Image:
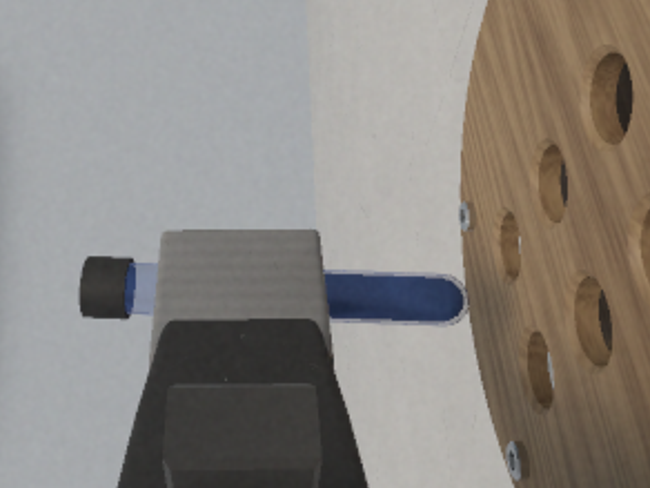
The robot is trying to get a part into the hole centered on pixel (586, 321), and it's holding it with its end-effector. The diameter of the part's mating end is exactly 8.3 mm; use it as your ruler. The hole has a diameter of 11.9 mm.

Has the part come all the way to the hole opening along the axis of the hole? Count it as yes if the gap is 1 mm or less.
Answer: No
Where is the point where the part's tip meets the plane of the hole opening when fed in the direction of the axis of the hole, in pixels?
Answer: (532, 300)
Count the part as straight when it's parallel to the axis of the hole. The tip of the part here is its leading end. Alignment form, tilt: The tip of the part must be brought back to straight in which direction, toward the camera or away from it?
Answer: The tip must be brought back 2.0° away from the camera.
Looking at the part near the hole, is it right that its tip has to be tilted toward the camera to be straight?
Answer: No
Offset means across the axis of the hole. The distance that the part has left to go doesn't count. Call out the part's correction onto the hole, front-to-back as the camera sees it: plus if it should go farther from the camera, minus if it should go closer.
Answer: -18.5 mm
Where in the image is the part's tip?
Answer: (468, 300)
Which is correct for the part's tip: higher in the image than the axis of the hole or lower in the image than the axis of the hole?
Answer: Higher
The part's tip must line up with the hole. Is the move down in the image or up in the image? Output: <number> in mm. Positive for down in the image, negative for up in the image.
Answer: +3.1
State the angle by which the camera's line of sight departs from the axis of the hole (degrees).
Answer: 65.6
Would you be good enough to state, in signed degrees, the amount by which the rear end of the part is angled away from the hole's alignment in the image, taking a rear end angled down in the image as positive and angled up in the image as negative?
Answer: -2.6°
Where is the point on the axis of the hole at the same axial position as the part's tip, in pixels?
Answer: (510, 322)
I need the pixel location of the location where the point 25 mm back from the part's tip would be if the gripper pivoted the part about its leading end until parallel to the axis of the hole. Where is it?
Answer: (313, 302)
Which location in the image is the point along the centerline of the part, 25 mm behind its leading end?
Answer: (312, 294)
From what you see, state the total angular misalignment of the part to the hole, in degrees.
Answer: 3.3
